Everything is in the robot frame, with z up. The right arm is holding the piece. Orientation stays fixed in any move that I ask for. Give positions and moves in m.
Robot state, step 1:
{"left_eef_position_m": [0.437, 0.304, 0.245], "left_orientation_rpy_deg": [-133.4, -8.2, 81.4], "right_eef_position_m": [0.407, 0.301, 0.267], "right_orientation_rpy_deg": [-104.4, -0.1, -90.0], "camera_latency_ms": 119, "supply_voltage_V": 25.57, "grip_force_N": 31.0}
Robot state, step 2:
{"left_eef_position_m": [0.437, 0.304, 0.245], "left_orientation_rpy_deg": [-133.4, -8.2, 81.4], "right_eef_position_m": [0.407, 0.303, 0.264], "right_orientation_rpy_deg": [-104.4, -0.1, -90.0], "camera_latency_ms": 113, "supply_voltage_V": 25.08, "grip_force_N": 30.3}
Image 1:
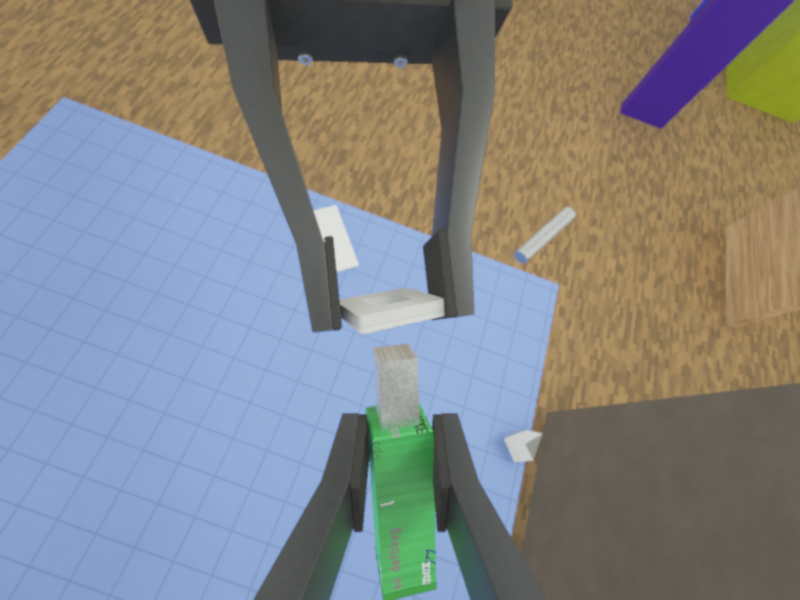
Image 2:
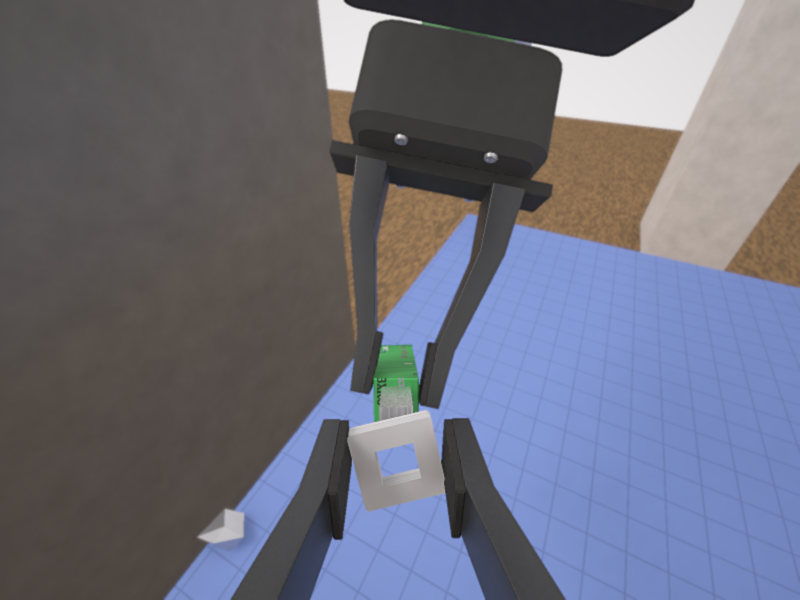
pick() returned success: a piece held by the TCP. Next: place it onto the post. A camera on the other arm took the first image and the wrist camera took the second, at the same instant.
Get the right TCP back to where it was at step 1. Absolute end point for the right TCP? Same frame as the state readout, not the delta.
[0.407, 0.301, 0.267]
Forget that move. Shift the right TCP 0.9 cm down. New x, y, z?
[0.407, 0.303, 0.255]
